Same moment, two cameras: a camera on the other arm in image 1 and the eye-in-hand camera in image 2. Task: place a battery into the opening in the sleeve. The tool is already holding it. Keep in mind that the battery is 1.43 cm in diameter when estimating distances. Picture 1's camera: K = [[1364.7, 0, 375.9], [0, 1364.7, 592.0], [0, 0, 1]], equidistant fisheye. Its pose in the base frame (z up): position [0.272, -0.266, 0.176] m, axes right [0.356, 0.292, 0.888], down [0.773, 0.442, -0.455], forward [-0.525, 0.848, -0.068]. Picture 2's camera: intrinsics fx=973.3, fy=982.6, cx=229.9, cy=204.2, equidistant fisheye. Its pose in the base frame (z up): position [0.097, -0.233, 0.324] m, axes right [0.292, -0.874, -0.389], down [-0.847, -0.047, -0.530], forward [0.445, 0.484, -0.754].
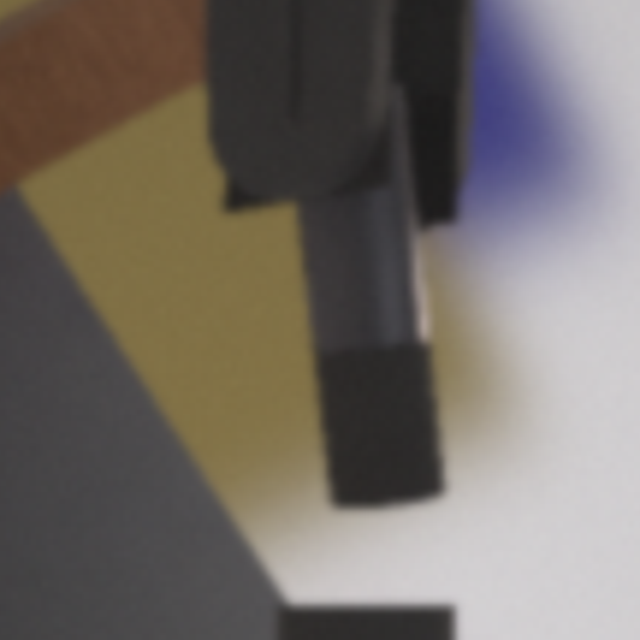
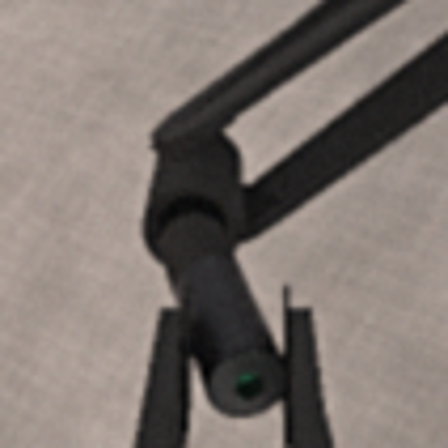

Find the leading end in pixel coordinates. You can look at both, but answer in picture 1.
x=388, y=500
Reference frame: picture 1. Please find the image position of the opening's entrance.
x=367, y=604
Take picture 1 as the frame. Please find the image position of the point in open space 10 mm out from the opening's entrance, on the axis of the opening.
x=367, y=523
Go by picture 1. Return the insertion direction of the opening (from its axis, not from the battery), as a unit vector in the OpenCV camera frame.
[0.00, 1.00, 0.00]
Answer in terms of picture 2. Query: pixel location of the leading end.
x=192, y=244
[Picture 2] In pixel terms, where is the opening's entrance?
x=191, y=231
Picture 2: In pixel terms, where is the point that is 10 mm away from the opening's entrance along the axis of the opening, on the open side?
x=188, y=253
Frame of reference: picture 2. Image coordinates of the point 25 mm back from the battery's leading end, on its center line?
x=216, y=306
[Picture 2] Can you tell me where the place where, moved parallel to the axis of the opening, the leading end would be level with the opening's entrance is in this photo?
x=195, y=216
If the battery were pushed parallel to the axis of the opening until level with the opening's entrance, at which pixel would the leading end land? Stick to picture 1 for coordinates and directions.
x=388, y=605
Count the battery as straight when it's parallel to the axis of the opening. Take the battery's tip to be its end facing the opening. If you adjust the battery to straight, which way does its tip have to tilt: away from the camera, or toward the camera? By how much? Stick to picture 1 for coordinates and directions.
Toward the camera, 12 degrees
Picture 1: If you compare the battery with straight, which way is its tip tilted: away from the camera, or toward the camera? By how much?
Away from the camera, 12 degrees
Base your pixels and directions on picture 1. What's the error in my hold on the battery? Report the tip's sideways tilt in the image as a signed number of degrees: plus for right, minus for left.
6°
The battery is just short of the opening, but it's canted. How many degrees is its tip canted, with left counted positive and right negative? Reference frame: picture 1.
-6°
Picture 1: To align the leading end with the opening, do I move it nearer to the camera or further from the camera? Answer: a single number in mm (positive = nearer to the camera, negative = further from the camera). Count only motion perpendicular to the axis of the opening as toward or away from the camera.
-2.5
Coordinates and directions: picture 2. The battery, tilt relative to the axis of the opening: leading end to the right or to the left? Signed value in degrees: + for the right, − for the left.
-13
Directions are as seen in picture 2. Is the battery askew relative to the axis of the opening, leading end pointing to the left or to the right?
left
